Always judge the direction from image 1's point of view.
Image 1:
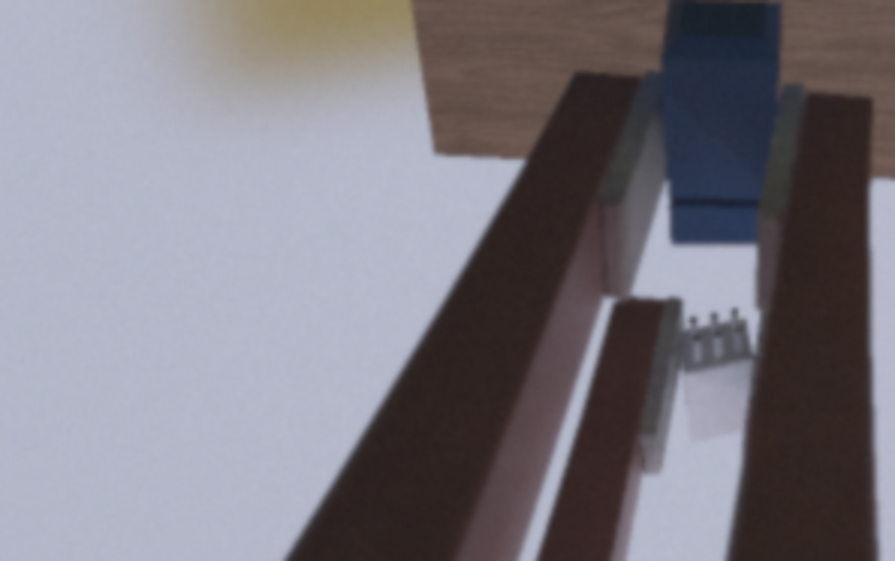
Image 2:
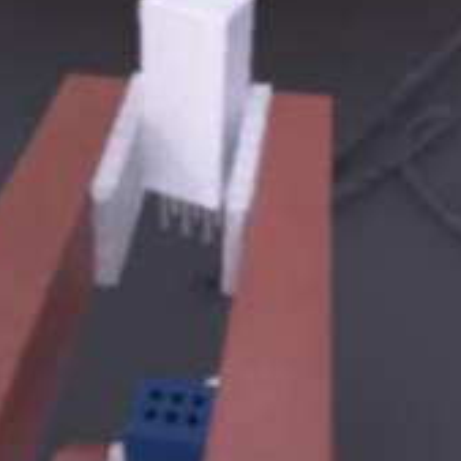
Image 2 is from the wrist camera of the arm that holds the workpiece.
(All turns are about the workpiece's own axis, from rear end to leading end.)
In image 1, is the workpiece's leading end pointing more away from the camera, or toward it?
toward

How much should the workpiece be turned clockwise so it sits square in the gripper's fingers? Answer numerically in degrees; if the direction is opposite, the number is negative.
17.8
